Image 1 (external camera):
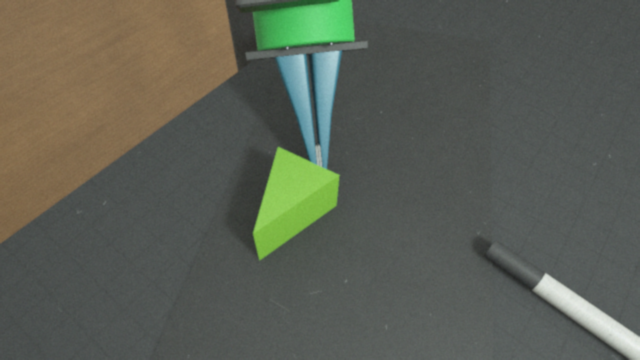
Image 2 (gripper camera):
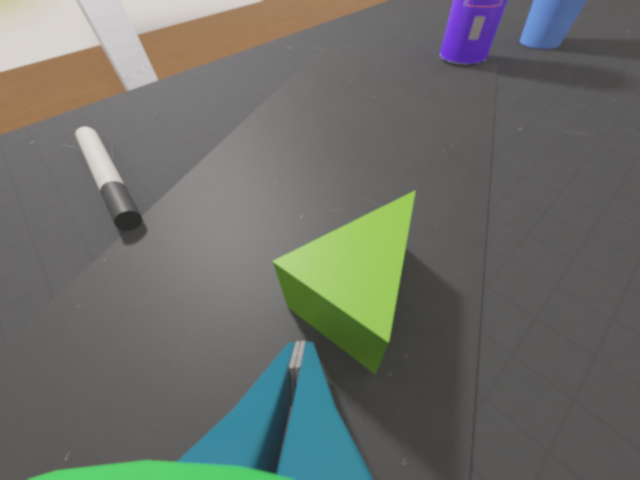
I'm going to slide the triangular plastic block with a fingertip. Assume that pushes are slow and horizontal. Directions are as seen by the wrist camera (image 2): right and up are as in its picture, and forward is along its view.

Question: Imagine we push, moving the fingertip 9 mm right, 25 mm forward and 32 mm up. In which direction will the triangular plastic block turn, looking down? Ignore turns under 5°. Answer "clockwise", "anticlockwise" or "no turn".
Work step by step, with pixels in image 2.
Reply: The push goes from (301, 357) to (320, 278).
In image 2, it goes mostly up.
The center of mass is at (357, 281). Projected to the push's height, it's at (356, 292).
The push's line passes left of the center of mass.
Pushing up, left of the center of mass, turns it clockwise.
Answer: clockwise

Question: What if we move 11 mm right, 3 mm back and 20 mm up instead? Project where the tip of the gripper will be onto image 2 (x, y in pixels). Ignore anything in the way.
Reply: (327, 313)
